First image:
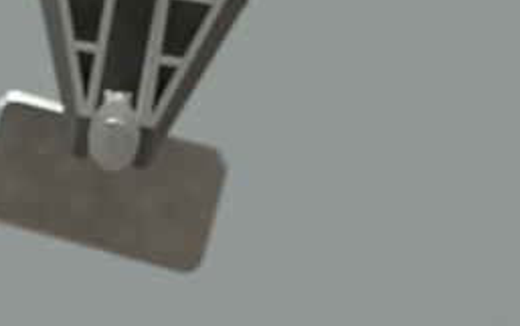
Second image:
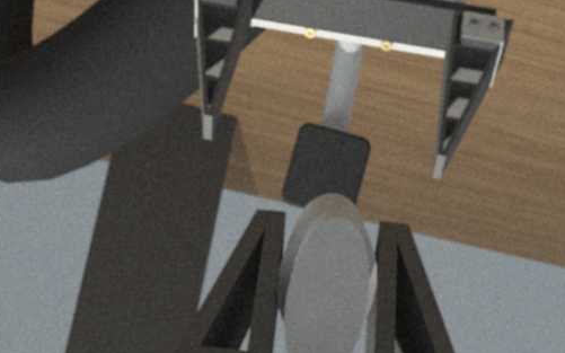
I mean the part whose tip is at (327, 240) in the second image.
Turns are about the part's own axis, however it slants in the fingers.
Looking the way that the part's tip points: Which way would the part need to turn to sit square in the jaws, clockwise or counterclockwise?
counterclockwise
